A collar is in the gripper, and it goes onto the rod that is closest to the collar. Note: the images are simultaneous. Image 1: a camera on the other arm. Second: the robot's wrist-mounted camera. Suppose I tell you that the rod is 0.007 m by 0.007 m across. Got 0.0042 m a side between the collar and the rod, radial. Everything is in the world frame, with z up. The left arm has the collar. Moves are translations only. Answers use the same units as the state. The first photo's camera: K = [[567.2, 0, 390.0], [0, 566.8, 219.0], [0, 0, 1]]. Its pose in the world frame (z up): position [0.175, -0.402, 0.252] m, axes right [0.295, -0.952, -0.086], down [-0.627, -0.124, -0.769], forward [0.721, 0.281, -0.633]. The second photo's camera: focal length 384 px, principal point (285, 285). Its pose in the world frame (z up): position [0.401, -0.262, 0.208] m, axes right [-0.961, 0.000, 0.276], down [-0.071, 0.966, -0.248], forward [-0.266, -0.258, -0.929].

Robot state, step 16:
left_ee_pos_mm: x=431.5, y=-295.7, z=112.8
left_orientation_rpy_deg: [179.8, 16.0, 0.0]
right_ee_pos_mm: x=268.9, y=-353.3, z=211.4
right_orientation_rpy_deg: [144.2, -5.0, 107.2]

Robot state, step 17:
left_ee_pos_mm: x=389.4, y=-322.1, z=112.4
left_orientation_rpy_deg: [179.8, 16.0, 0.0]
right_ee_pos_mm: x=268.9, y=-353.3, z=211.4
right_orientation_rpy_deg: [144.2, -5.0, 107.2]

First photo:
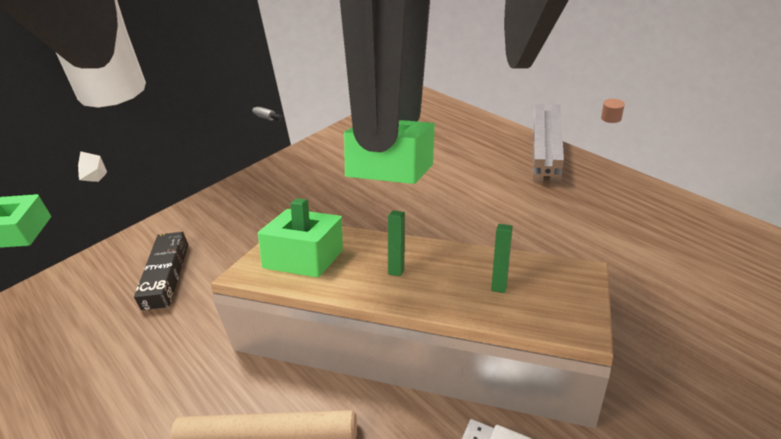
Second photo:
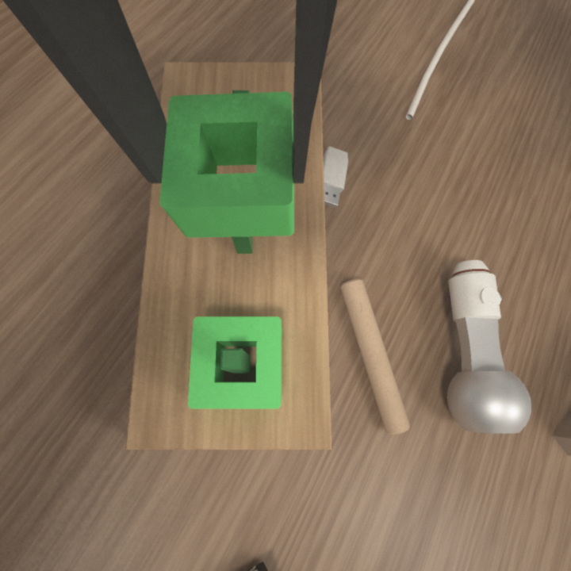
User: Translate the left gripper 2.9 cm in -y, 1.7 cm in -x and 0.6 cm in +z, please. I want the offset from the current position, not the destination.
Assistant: x=-17.0, y=-29.0, z=6.0
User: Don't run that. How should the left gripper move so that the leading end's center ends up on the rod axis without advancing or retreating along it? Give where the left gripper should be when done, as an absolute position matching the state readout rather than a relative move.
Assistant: x=393.6, y=-323.8, z=111.2
